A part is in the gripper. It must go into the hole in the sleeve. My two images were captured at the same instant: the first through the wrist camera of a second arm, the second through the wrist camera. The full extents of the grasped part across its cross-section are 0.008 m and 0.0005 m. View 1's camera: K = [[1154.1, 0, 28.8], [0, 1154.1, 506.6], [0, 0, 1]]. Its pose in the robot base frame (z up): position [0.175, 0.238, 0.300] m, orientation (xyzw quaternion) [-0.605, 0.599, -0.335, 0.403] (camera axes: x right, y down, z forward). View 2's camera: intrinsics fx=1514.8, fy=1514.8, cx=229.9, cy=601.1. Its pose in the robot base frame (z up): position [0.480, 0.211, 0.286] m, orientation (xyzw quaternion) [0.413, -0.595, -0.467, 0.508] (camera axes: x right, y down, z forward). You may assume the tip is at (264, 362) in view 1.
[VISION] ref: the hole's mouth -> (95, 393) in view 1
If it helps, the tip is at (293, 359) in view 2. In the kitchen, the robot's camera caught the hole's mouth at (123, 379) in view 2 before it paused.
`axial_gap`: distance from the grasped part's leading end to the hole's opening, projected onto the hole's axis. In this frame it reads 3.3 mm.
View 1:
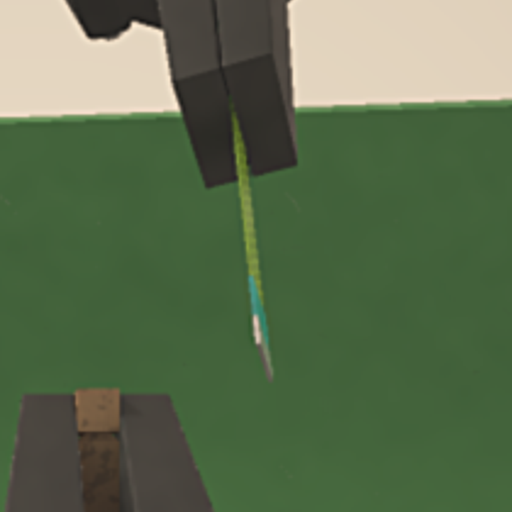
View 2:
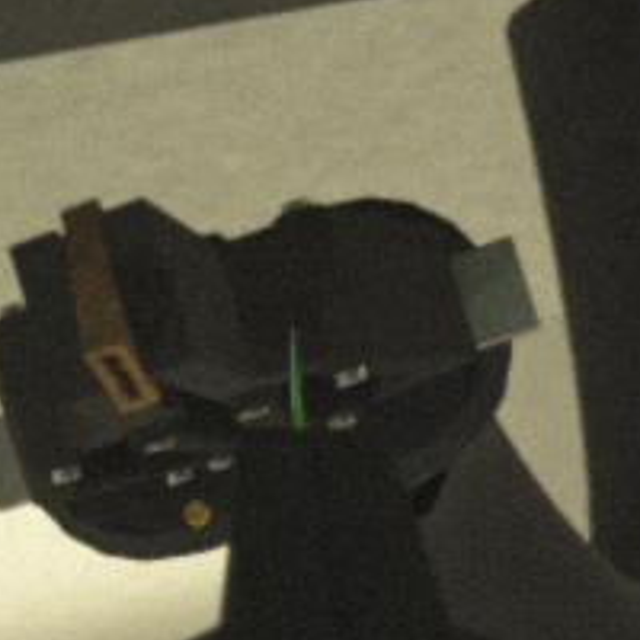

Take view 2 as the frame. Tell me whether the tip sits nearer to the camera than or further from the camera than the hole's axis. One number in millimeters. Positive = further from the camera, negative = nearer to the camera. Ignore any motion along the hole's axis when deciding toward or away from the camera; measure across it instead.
-1.0
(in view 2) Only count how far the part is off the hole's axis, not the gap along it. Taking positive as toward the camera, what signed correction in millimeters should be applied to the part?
-1.0 mm
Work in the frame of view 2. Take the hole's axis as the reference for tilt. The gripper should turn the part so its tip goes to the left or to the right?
So the tip goes to the left.
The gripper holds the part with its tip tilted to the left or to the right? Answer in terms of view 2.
The tip is tilted to the right.
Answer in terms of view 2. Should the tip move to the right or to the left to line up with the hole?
Left
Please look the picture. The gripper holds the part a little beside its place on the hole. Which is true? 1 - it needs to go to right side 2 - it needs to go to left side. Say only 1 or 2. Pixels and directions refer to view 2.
2
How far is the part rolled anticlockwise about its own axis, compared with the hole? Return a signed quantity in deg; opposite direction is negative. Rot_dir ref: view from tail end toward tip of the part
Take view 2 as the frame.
-21
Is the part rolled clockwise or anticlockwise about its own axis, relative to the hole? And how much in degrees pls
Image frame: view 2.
21 degrees clockwise
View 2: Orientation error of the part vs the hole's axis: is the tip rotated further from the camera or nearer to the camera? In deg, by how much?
30 degrees further
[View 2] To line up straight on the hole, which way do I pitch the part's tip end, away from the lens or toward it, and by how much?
Toward the lens, 30°
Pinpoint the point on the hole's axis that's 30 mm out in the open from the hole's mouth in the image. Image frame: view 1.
(95, 142)
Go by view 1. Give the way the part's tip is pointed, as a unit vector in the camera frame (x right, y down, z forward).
[-0.01, 0.87, -0.49]
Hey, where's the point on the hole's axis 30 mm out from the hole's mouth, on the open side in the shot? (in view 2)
(162, 596)
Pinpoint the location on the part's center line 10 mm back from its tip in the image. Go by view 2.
(297, 394)
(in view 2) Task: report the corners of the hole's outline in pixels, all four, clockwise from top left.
(101, 359), (115, 354), (143, 398), (130, 402)
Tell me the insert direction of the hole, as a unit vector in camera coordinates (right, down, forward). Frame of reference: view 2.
[-0.18, -0.86, 0.49]
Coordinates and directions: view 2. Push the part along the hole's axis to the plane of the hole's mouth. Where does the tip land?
(287, 337)
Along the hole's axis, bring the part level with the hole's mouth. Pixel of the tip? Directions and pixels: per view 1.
(264, 390)
